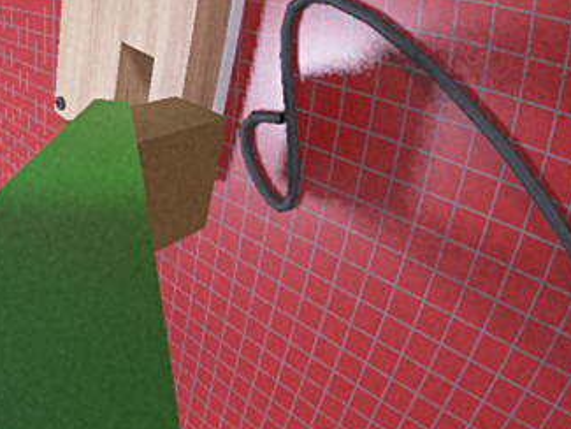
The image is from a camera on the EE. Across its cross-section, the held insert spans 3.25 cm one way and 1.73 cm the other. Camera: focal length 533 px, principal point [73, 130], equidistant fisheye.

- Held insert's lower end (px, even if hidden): [194, 161]
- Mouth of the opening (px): [131, 96]
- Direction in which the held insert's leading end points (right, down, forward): [0.79, -0.19, 0.58]
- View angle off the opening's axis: 53 deg
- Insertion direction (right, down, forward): [0.85, -0.17, 0.50]
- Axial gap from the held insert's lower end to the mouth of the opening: 10.1 mm
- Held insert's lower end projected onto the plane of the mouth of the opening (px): [219, 154]
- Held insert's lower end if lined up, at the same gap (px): [106, 100]
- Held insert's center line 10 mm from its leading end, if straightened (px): [166, 169]
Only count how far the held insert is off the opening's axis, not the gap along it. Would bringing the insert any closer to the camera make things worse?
Yes
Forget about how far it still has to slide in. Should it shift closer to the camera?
No
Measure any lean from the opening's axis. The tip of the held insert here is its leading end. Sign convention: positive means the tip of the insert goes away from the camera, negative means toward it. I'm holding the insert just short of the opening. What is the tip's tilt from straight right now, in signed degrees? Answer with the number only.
5
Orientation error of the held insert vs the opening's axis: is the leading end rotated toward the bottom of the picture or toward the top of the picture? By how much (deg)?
Up, 2 deg
